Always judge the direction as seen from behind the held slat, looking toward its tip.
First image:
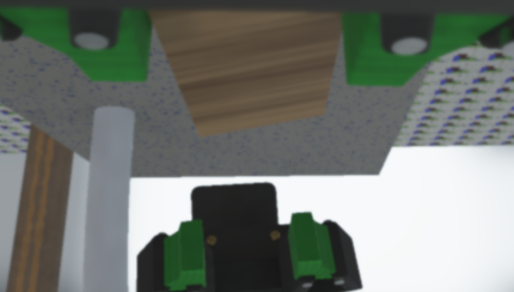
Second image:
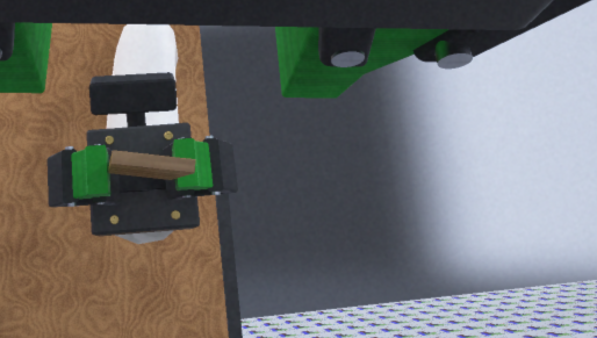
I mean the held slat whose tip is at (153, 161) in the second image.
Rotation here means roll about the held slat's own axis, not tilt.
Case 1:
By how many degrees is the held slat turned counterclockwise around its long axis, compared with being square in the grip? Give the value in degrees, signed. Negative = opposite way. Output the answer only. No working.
10
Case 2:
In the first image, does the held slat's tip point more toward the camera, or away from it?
away
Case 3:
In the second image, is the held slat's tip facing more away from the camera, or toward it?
toward
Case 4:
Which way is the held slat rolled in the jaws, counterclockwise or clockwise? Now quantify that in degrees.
counterclockwise, 10°
